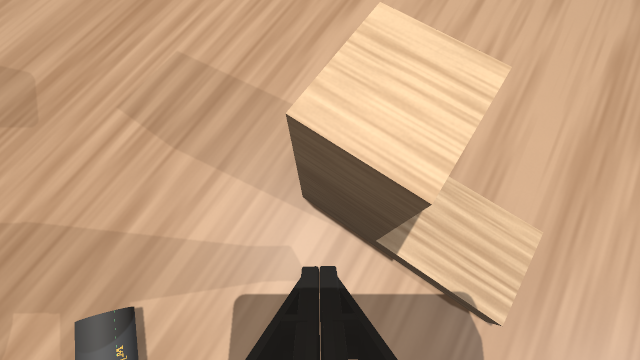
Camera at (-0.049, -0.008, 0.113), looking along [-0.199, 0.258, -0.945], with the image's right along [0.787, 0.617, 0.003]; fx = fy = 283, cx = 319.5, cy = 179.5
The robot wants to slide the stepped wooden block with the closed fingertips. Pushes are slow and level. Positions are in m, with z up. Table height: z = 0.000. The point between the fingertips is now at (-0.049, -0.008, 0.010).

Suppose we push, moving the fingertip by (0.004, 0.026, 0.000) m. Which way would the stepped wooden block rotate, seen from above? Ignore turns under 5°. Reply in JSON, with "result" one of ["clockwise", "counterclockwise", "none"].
{"result": "counterclockwise"}
